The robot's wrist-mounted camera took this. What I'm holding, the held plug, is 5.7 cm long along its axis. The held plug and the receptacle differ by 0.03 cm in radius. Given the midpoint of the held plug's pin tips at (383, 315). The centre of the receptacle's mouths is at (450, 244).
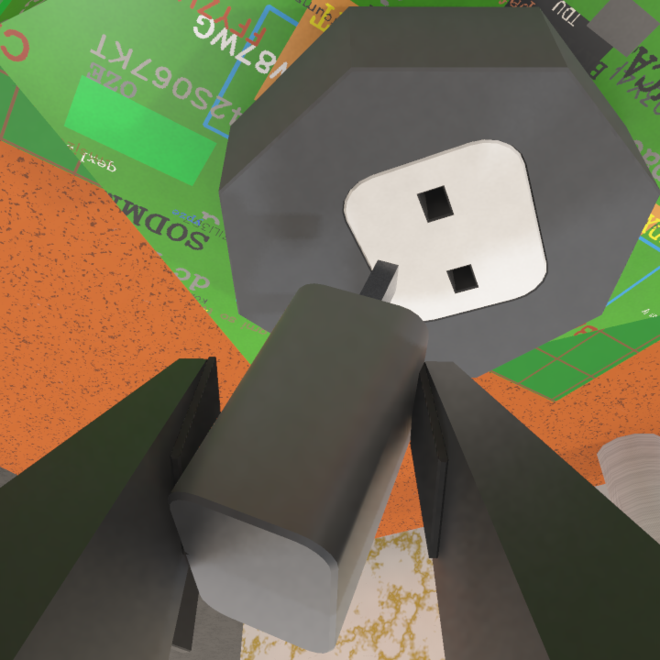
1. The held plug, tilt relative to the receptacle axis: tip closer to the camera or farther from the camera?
Farther
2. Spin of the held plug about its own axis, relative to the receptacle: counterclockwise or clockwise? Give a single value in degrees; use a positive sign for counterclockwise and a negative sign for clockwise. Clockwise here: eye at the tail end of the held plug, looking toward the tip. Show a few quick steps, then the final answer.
Across its tip, its midline runs from (373, 313) to (393, 318)
Matched to the receptacle, that would run from (374, 316) to (392, 315)
So it's rolled about 23° clockwise
Answer: -23
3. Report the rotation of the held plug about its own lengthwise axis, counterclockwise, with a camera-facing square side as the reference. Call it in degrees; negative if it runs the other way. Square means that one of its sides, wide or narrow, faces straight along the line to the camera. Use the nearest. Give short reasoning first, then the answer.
Across its tip, its midline runs from (373, 313) to (393, 318)
Square to the camera, that would run from (374, 311) to (392, 320)
So it's rolled about 14° counterclockwise
Answer: 14
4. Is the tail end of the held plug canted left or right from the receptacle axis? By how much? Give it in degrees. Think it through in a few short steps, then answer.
Tip at (383, 315)
50 mm back along its center line: (277, 540)
If it were straight, that would be at (401, 571)
The difference has a component of 116.7 px left
At about 6.74 px/mm, that's 116.7 / 6.74 = 17.3 mm
Its tail end leans asin(17.3 / 50) = 20° that way, so its tip points right
Answer: Left, 20 deg
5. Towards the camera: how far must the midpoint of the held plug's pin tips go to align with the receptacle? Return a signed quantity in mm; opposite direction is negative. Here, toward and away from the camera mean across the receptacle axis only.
2.8
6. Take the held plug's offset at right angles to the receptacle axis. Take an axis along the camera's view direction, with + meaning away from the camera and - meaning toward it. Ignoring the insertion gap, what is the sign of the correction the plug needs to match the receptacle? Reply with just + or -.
-
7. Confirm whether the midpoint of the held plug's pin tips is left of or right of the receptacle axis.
Left
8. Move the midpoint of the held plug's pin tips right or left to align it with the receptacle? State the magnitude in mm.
Right, 14.8 mm
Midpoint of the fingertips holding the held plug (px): (316, 401)
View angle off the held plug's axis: 47 deg
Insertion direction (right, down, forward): [0.00, -0.76, 0.65]
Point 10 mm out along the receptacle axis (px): (456, 278)
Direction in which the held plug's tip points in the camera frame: [0.36, -0.67, 0.64]
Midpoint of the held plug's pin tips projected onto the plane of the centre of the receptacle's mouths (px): (379, 263)
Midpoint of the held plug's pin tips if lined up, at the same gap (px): (459, 296)
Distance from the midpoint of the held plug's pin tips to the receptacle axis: 15.1 mm
